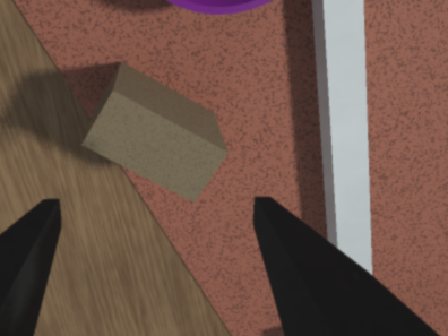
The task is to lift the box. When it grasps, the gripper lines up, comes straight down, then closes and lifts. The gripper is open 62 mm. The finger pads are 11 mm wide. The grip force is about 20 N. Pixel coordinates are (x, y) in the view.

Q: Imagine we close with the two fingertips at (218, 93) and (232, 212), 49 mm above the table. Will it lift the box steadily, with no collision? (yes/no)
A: no
